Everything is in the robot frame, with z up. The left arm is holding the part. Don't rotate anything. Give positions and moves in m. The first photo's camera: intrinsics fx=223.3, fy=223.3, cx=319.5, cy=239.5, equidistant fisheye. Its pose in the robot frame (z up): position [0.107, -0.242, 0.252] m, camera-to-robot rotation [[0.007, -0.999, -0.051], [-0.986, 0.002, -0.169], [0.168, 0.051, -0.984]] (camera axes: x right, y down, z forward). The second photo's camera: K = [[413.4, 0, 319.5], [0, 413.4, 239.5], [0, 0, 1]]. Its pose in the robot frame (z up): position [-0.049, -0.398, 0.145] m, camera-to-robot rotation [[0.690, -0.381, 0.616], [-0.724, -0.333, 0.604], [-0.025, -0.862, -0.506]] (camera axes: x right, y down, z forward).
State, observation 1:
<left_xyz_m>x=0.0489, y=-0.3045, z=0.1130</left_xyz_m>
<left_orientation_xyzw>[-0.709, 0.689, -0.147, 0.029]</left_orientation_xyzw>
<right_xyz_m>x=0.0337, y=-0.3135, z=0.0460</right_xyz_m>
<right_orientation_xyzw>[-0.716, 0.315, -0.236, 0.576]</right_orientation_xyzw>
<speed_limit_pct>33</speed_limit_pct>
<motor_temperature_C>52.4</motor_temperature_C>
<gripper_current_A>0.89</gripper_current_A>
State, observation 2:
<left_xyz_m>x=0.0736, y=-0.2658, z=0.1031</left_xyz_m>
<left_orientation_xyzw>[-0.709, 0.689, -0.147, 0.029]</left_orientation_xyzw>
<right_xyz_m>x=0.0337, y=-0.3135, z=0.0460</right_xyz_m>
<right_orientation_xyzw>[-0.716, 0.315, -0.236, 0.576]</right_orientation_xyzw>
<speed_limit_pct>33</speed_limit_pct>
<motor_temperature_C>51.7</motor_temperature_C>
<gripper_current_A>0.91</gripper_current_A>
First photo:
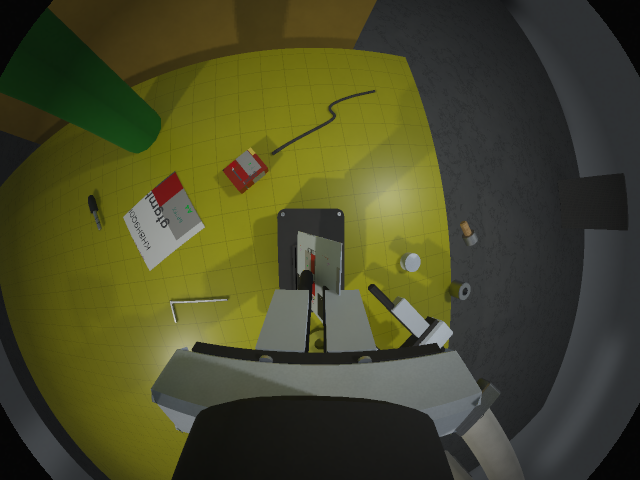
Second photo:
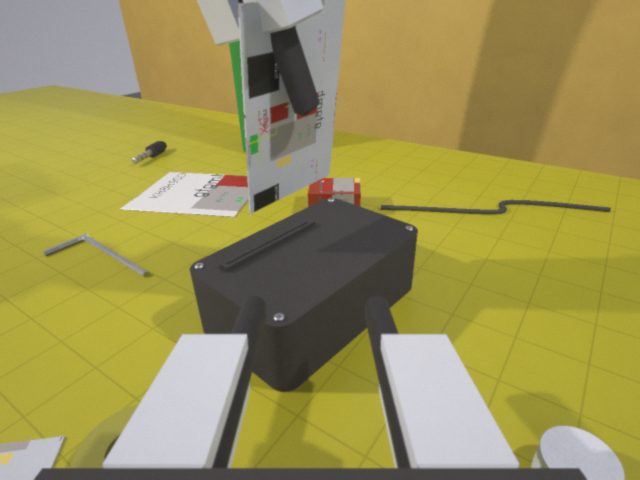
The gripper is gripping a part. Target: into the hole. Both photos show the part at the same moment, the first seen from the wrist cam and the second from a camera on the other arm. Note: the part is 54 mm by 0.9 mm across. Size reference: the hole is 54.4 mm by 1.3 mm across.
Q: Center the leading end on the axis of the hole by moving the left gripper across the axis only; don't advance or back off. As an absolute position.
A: x=0.0575, y=-0.2654, z=0.1031

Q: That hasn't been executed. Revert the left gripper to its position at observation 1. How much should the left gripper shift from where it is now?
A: x=-0.0247, y=-0.0387, z=0.0099
